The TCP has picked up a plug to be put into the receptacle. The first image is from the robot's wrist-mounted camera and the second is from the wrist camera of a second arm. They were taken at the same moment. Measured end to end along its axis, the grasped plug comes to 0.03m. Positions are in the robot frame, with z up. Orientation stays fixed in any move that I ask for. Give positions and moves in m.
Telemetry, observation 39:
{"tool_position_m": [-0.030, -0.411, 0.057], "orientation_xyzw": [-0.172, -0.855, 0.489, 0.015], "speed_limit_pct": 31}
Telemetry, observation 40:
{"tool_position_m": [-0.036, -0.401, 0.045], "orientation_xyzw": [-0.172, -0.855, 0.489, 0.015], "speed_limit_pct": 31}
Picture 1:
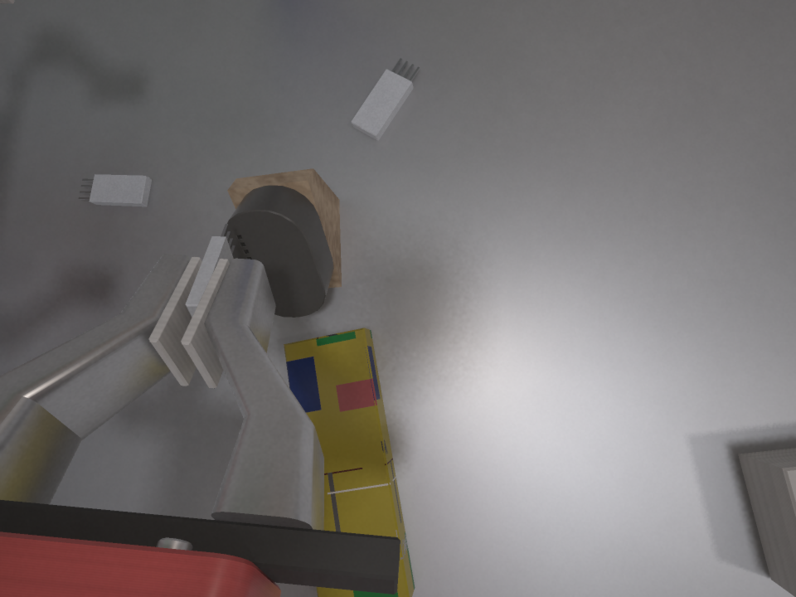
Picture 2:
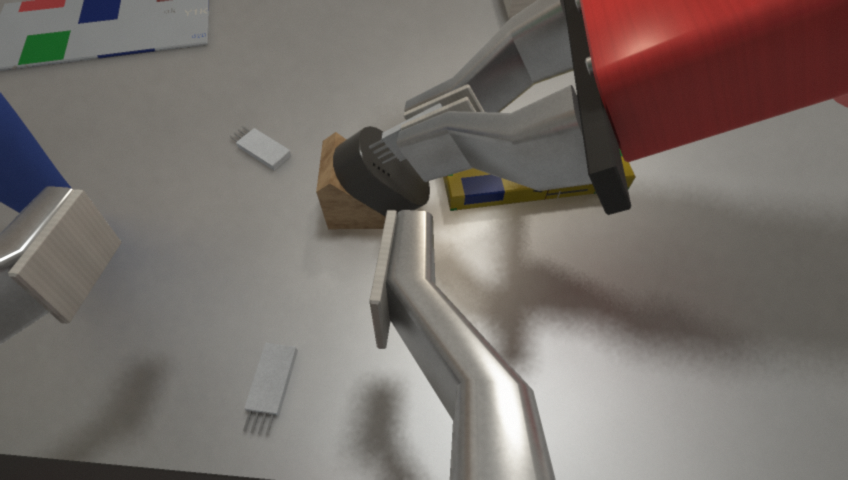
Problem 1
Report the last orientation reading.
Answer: [-0.172, -0.855, 0.489, 0.015]
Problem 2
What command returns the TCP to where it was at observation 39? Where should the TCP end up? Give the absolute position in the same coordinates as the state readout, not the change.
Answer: [-0.030, -0.411, 0.057]
